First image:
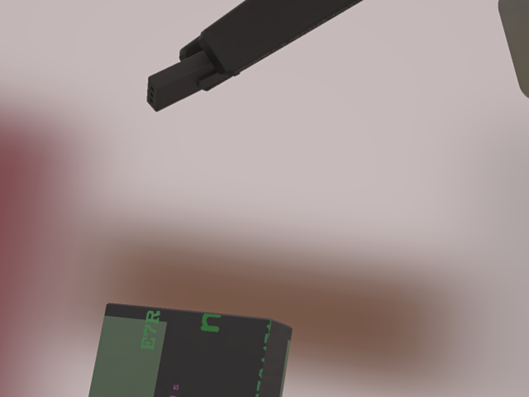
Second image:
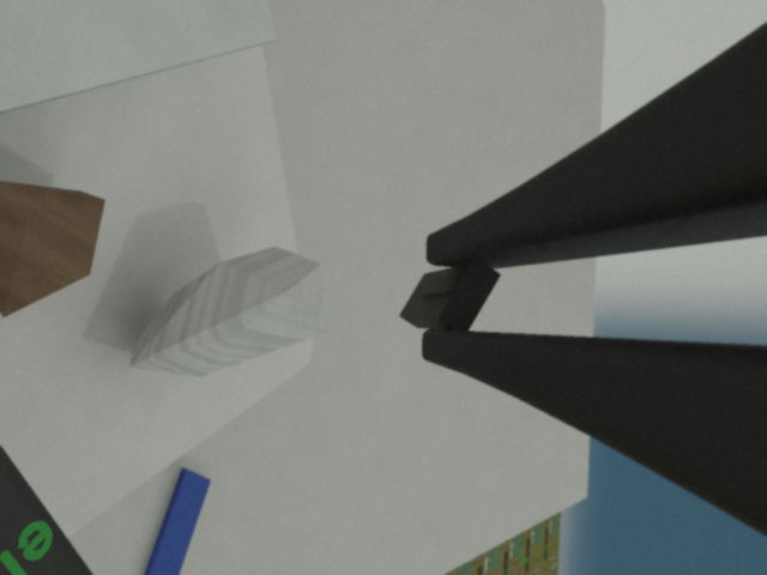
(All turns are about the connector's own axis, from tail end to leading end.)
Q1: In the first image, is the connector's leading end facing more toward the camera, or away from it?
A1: Toward
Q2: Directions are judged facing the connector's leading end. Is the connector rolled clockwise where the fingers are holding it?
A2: No
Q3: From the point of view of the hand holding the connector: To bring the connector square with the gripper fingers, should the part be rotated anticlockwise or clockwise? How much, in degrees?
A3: 29.1° anticlockwise
